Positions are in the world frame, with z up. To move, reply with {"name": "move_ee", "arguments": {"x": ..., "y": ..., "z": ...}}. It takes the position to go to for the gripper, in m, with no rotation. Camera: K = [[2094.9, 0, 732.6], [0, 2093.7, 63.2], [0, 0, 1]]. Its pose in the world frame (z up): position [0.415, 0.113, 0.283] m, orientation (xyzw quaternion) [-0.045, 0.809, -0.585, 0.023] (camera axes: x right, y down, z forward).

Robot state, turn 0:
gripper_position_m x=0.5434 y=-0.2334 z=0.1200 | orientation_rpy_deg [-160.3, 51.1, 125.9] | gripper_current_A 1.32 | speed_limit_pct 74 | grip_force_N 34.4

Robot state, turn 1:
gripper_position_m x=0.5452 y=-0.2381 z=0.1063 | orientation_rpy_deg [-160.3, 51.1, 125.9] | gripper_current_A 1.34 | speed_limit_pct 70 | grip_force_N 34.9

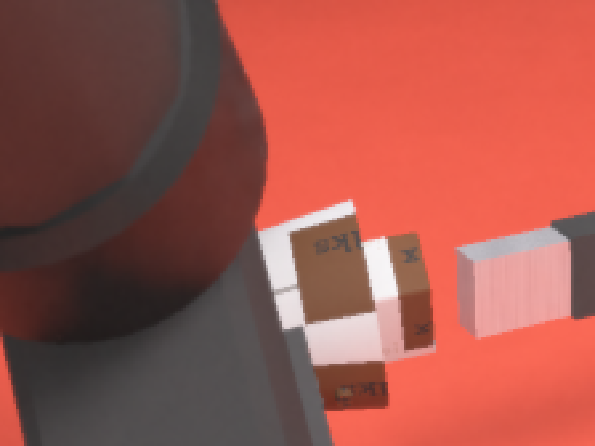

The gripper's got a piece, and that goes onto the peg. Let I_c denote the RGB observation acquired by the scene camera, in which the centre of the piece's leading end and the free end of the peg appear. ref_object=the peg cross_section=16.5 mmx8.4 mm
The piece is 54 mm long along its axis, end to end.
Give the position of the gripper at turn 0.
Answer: x=0.5434 y=-0.2334 z=0.1200

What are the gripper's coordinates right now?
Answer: x=0.5452 y=-0.2381 z=0.1063
